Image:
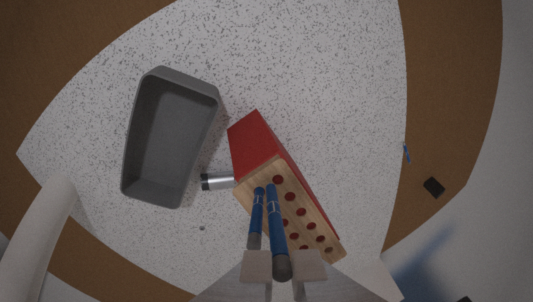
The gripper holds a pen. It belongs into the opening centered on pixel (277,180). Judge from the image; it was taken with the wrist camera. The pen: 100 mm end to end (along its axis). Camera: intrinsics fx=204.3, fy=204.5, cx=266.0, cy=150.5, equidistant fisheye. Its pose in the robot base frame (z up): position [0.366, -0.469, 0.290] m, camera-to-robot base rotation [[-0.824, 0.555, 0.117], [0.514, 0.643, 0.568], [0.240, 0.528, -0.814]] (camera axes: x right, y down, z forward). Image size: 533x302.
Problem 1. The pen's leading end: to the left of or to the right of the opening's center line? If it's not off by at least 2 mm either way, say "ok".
Left

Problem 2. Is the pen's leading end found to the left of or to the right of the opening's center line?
Left

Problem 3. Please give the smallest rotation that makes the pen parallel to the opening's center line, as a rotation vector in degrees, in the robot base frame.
[1, 2, 1]

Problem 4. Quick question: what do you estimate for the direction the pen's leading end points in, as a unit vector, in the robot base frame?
[0.03, 0.42, -0.91]

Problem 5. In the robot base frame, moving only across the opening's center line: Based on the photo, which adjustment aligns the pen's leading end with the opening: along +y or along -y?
+y

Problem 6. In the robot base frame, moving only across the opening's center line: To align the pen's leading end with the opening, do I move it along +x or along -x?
-x

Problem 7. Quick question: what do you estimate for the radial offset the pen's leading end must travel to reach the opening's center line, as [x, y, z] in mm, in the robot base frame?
[-5.8, 2.6, 1.2]

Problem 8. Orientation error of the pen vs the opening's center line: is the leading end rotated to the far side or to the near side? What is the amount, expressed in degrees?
0 degrees
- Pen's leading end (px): (269, 181)
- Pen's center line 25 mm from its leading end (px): (271, 194)
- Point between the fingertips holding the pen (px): (281, 261)
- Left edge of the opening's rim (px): (272, 180)
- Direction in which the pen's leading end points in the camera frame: [-0.03, -0.20, 0.98]
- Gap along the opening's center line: 1.4 mm
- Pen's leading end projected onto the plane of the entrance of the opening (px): (269, 181)
